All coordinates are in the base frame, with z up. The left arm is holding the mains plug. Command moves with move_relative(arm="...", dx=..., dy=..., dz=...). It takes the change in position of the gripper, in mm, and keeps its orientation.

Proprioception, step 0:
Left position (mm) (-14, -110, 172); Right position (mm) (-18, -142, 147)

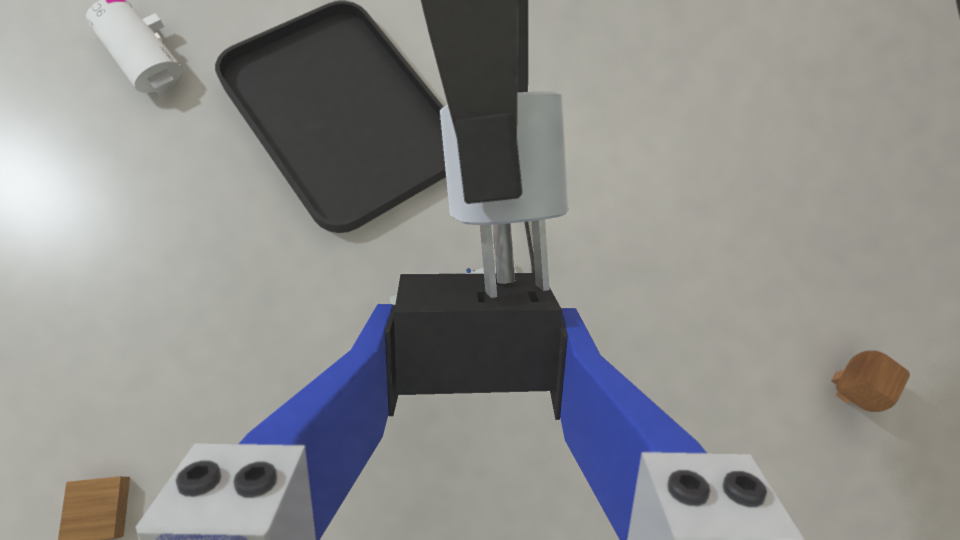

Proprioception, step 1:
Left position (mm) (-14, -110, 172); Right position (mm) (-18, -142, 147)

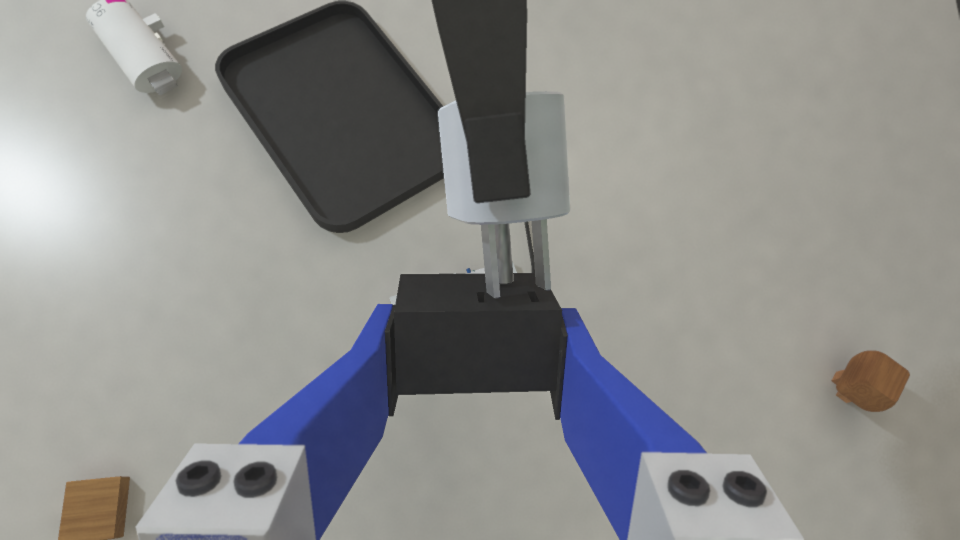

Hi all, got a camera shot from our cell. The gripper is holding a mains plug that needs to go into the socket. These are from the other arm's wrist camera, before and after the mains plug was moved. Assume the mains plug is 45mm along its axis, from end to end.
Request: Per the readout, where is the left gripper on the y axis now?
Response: -110 mm
